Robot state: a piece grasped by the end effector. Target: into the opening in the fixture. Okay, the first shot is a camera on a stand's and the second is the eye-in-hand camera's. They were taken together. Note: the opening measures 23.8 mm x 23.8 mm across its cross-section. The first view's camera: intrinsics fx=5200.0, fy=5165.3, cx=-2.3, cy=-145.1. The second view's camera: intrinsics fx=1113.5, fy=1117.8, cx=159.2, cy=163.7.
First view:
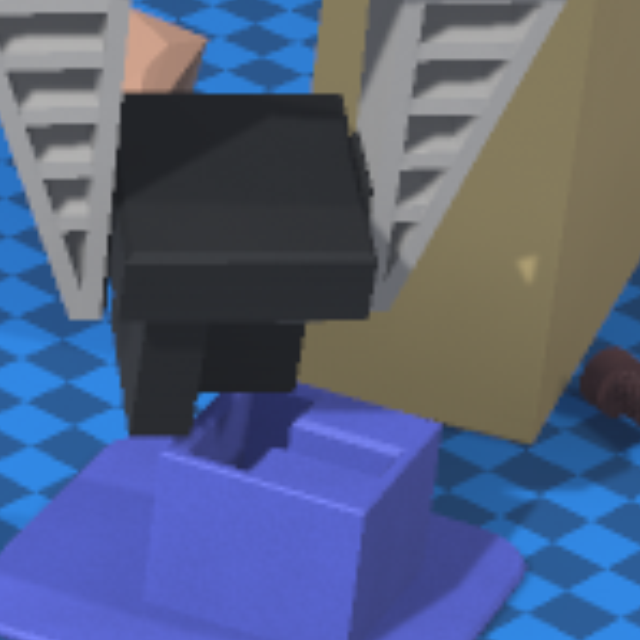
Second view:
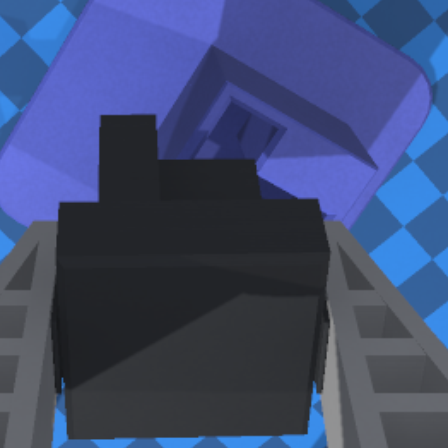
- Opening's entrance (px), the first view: (302, 437)
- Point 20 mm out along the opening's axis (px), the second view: (274, 254)
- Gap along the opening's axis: 4.3 mm
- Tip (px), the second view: (177, 172)

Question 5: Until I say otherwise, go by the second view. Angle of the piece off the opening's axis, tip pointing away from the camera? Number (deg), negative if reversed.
-15.2

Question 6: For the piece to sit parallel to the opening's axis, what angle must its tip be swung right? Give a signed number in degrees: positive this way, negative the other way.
-6.0

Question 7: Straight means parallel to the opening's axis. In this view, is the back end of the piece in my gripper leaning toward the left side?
Yes

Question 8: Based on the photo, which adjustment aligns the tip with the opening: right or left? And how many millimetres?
10.2 mm right

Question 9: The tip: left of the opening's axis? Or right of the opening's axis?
Left
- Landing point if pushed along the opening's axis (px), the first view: (201, 410)

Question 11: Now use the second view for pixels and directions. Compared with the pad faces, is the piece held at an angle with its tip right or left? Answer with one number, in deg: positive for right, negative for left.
-1.7
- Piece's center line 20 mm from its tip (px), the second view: (183, 259)
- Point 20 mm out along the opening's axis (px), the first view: (319, 304)
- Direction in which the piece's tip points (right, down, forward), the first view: [-0.08, 0.77, 0.63]
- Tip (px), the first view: (204, 382)

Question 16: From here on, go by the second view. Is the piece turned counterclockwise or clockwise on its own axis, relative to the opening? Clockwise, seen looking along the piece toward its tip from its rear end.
Counterclockwise

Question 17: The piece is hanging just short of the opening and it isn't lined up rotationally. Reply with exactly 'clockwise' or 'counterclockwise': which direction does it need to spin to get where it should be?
clockwise
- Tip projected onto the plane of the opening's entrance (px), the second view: (175, 162)
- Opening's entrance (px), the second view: (254, 201)

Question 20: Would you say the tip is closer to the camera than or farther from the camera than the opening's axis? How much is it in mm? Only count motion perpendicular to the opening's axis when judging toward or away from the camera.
10.1 mm closer

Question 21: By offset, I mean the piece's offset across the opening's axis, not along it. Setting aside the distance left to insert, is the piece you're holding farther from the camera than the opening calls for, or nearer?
Nearer

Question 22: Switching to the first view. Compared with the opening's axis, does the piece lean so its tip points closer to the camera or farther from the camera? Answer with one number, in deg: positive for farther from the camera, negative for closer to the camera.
16.2
